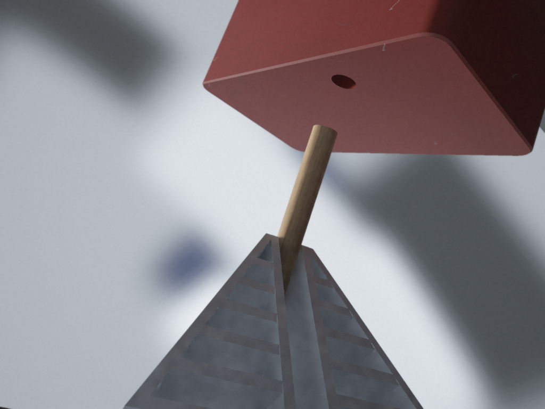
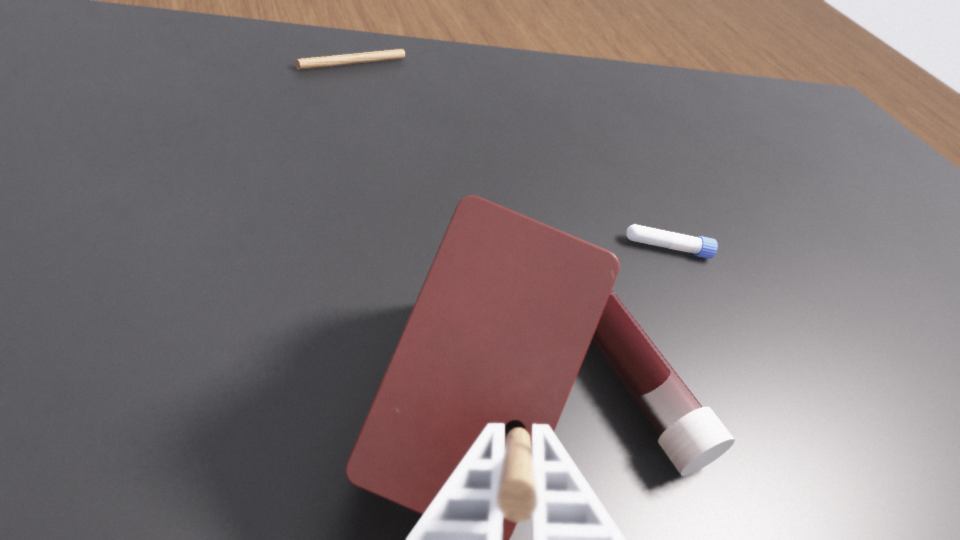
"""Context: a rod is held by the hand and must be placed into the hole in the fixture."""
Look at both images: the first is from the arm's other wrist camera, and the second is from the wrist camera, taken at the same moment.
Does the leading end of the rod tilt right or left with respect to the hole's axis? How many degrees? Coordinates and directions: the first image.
3 deg left
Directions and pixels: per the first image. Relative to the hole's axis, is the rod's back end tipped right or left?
Right
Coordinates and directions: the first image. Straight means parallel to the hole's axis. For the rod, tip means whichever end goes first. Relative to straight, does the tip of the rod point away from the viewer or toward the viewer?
toward
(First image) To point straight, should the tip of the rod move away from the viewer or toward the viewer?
away
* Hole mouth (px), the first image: (343, 81)
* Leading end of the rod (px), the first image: (325, 129)
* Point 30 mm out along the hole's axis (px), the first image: (299, 198)
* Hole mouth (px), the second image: (515, 431)
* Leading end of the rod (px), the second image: (518, 439)
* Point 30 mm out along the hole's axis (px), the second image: (523, 453)
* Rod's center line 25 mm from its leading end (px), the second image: (518, 453)
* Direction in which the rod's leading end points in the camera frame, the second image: [0.06, 0.14, 0.99]
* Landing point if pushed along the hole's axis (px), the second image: (515, 431)
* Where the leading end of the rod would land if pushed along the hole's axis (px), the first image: (343, 81)
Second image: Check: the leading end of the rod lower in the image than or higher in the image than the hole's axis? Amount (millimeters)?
0 mm
